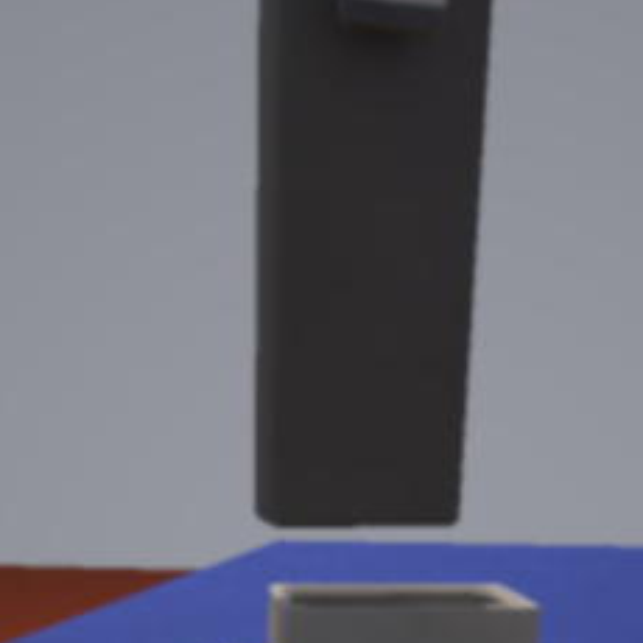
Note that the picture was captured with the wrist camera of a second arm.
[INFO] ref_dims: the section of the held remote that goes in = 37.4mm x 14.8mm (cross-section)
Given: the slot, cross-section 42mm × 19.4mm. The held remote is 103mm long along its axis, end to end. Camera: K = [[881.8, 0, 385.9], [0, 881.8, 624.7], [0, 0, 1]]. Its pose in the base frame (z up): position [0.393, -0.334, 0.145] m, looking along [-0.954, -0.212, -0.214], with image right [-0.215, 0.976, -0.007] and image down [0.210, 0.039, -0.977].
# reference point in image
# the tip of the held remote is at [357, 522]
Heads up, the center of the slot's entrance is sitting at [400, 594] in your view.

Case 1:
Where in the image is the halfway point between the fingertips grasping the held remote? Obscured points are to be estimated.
[372, 57]

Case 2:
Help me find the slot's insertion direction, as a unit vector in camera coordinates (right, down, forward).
[-0.03, 0.98, 0.21]

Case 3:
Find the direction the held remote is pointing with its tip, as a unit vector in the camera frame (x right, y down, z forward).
[-0.04, 0.97, 0.24]

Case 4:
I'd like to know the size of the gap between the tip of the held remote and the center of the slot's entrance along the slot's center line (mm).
13.4

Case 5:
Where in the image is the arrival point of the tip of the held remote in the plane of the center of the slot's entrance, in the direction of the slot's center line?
[355, 592]

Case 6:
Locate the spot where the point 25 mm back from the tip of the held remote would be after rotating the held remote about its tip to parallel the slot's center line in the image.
[361, 386]

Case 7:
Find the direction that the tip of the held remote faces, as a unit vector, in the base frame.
[-0.01, -0.06, -1.00]

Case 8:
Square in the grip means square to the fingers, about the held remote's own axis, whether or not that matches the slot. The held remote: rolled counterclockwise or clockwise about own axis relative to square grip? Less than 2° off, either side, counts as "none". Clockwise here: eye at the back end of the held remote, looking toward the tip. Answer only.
Counterclockwise

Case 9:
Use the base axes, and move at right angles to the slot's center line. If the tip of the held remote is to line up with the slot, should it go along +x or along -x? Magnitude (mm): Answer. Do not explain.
1.3 mm -x

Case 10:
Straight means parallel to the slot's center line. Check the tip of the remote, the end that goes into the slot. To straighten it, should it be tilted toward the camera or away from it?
Toward the camera

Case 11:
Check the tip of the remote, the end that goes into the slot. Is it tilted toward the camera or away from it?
Away from it

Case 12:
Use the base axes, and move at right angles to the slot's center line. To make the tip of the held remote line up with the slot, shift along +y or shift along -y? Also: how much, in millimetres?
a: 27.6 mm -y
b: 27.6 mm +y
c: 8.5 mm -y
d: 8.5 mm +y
d

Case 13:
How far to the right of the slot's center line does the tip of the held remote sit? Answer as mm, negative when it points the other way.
-8.6

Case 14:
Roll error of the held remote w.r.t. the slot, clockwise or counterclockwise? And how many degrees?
12° counterclockwise

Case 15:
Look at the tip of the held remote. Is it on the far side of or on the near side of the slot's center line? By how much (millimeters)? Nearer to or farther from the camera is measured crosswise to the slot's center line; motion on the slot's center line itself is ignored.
Unclear from this view: somewhere between 3.0 mm to the near side and 10.0 mm to the far side. A closer look or another angle would help.

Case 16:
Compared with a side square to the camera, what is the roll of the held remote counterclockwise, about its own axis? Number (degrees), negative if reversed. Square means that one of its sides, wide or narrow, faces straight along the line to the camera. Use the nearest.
23

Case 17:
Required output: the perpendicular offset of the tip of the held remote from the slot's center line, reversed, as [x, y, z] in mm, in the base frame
[-1.3, 8.5, -0.4]
